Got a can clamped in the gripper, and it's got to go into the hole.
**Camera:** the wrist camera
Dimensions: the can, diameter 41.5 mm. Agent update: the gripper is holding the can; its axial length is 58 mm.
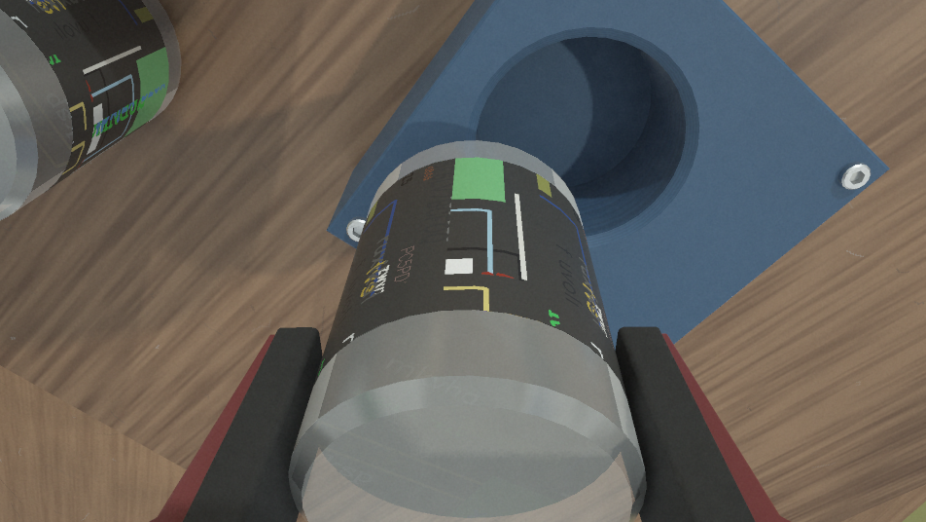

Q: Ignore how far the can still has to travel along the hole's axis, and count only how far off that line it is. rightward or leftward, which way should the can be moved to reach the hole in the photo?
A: rightward

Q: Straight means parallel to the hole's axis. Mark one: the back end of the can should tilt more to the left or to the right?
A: right

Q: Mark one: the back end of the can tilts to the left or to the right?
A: left

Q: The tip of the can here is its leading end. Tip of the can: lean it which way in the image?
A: Left

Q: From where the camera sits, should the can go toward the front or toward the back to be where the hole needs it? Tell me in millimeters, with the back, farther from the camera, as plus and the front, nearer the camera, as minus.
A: -7.9 mm

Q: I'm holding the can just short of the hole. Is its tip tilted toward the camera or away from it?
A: Toward the camera.
